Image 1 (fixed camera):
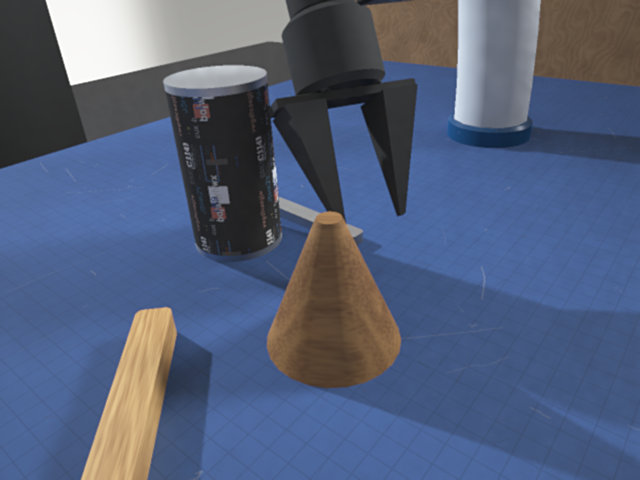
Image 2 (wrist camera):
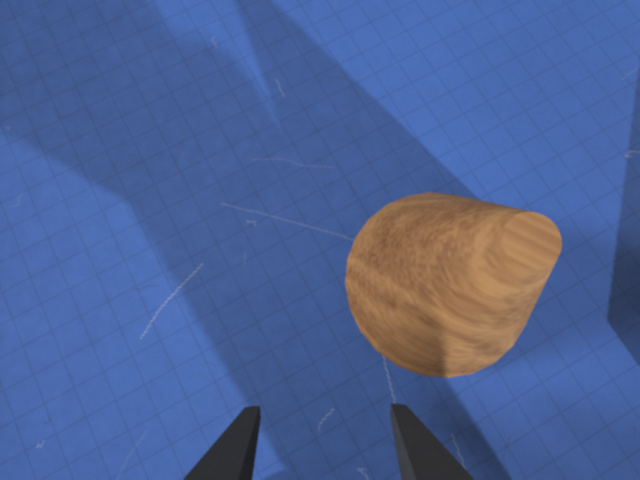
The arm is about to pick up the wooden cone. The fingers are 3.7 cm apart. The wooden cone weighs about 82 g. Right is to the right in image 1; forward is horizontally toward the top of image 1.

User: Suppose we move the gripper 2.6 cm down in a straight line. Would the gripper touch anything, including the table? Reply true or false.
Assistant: false
